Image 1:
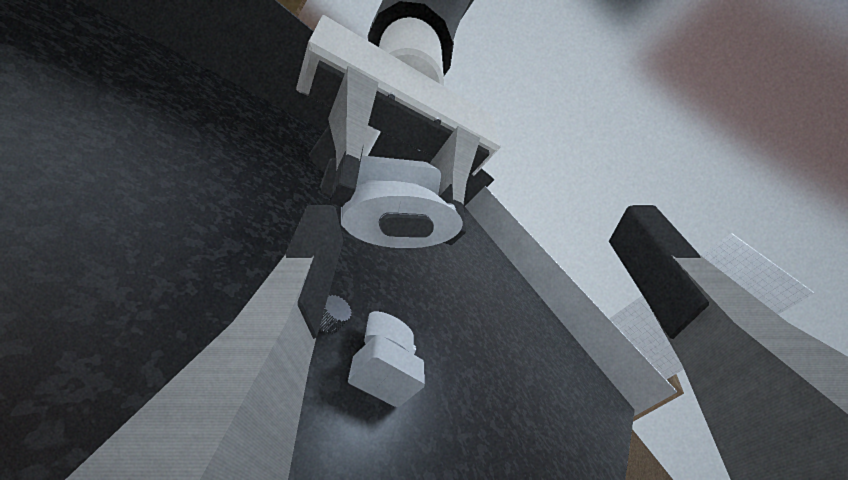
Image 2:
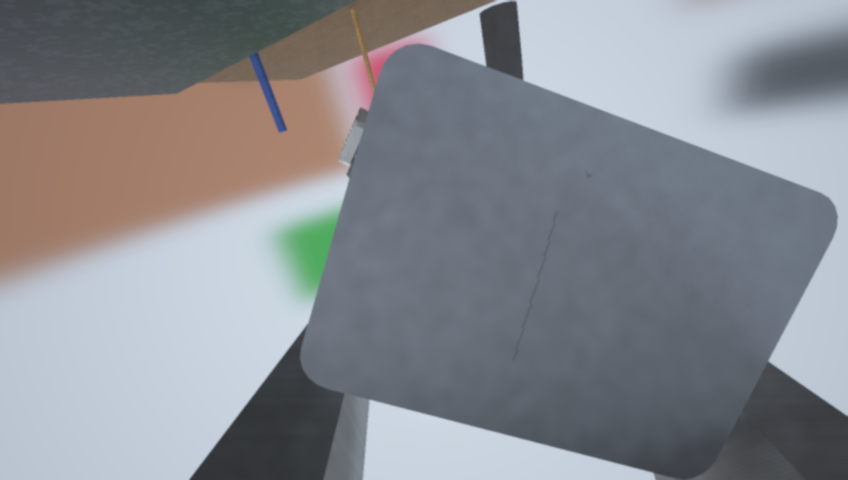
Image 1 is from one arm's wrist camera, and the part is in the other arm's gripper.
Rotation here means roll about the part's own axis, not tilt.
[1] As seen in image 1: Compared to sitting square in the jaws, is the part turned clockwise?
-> No

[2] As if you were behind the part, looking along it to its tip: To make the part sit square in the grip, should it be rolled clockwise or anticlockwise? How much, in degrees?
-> Anticlockwise, 18°

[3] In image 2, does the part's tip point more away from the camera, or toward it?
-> Away
